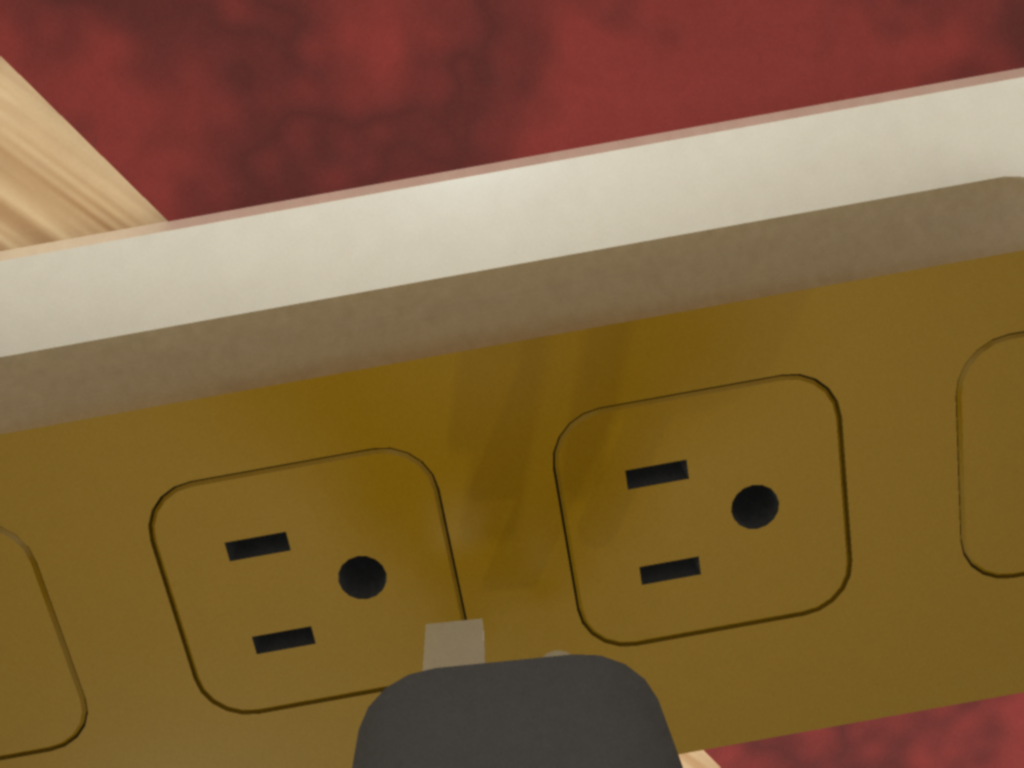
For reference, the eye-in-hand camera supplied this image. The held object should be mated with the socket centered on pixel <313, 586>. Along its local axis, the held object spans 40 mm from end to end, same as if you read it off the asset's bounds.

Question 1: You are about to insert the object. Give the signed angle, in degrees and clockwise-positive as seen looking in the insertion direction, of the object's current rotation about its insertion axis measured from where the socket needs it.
+5.4°
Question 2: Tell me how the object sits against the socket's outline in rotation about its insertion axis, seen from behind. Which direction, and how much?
Clockwise, 5.4 degrees
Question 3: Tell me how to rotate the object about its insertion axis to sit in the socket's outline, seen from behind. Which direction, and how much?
Counterclockwise, 5.4 degrees
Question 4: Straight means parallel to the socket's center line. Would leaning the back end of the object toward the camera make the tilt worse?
Yes
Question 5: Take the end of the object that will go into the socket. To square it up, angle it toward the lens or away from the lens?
Toward the lens
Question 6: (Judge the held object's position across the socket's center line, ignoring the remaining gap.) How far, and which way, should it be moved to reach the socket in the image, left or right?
22.9 mm left
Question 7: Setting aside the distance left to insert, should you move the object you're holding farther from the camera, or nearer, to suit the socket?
Nearer
